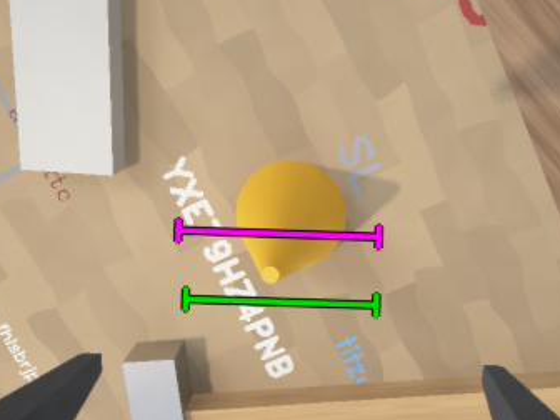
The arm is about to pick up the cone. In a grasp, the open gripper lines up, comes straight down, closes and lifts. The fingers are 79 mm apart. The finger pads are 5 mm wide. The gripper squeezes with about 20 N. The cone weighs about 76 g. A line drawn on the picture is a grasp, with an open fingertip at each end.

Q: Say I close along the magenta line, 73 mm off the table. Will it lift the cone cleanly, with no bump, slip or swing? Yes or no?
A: No
